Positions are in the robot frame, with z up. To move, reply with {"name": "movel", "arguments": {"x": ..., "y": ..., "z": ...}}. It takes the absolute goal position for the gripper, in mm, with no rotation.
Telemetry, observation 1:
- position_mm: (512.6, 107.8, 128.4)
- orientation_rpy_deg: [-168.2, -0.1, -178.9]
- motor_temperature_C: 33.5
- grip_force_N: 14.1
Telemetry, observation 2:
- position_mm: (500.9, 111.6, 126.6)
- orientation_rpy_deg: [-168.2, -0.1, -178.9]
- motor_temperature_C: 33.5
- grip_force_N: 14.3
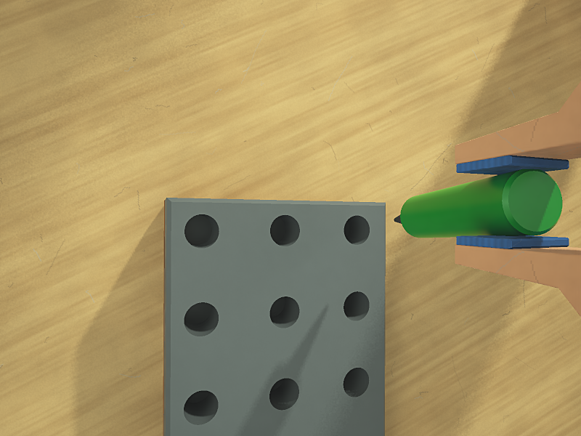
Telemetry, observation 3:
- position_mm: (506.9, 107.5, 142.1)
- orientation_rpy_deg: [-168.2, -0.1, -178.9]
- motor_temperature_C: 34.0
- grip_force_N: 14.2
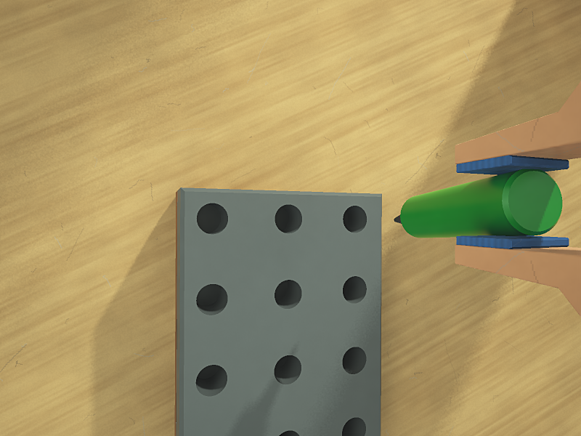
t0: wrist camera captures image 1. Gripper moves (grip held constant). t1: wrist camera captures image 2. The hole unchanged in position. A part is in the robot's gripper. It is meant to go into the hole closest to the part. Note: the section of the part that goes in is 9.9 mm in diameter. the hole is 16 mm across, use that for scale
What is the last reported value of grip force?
14.2 N
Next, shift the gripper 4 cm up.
{"name": "movel", "arguments": {"x": 506.9, "y": 107.5, "z": 182.1}}
